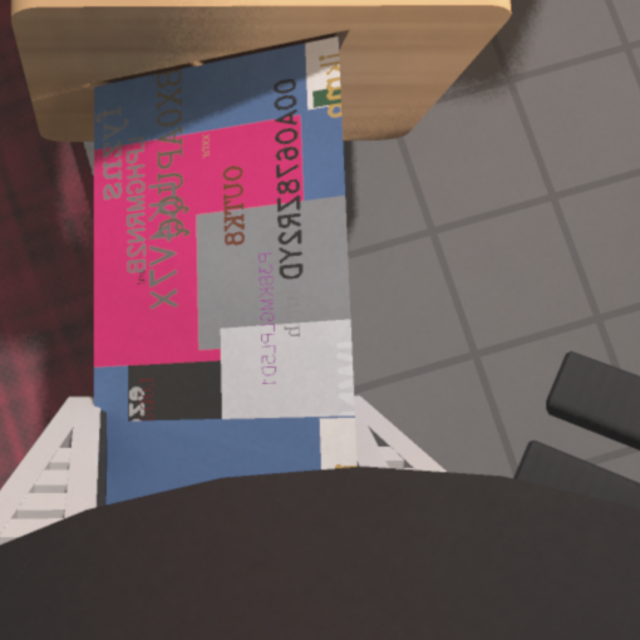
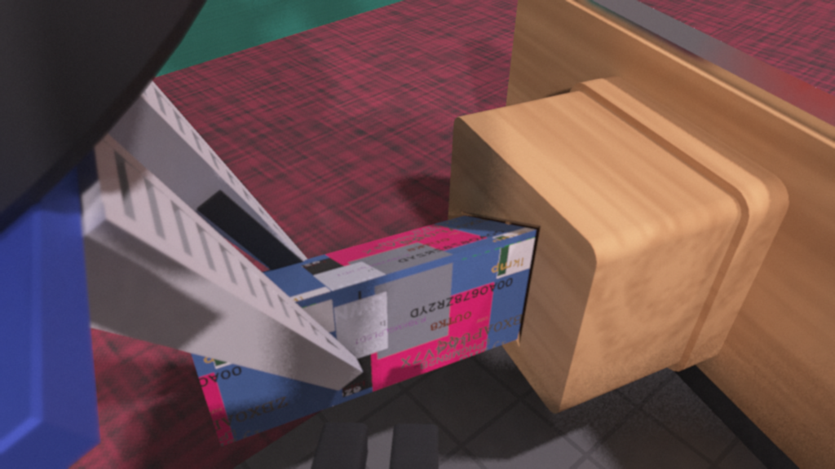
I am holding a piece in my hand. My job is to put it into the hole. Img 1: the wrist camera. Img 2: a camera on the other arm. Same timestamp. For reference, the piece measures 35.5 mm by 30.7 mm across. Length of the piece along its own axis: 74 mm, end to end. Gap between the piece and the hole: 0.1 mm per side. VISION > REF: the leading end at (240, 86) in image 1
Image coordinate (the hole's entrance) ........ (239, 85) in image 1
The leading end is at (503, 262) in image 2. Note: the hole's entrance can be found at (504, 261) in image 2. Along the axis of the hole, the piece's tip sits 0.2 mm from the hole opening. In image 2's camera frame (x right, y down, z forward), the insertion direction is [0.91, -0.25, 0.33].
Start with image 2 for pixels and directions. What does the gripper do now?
It's lined up and straight, so guide it straight in.
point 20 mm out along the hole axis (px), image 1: (243, 224)
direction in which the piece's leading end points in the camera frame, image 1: [-0.01, -0.98, 0.18]
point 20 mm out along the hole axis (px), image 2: (430, 284)
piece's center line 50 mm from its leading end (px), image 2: (307, 323)
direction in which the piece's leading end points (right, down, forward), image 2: [0.91, -0.26, 0.33]
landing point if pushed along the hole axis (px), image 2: (504, 261)
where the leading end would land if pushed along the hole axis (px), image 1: (240, 85)
